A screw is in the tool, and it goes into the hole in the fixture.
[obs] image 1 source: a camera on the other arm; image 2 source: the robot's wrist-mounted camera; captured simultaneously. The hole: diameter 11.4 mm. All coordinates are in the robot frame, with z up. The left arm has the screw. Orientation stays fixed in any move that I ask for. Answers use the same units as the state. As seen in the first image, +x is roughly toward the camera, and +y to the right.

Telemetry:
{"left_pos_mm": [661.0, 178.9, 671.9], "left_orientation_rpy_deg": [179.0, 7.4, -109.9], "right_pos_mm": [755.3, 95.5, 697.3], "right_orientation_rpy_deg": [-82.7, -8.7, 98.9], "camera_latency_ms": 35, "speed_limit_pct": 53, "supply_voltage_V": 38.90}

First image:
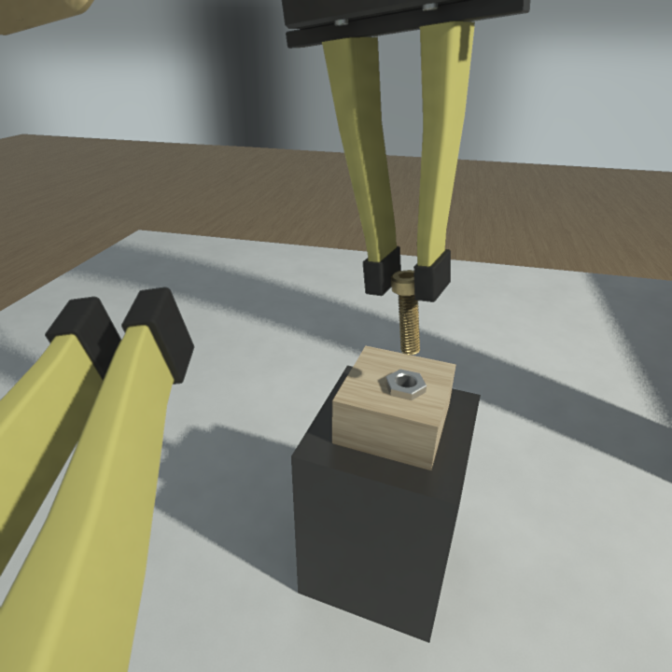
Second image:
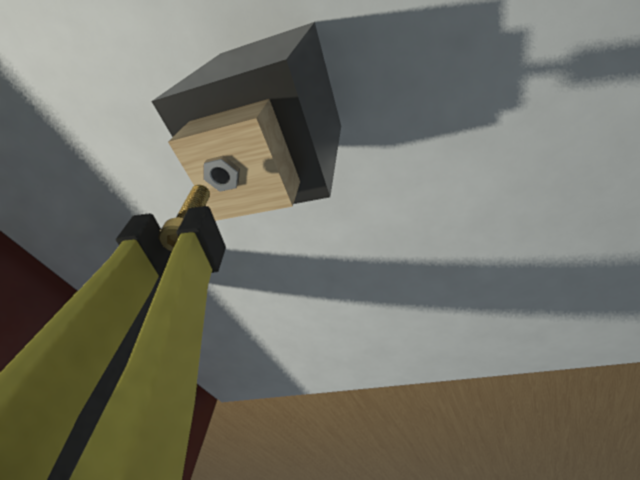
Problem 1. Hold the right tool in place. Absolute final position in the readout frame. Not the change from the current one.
[755.3, 95.5, 697.3]

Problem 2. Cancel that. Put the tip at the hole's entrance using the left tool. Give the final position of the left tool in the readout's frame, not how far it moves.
[657.2, 178.5, 649.8]

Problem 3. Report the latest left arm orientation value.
[179.0, 7.4, -109.9]
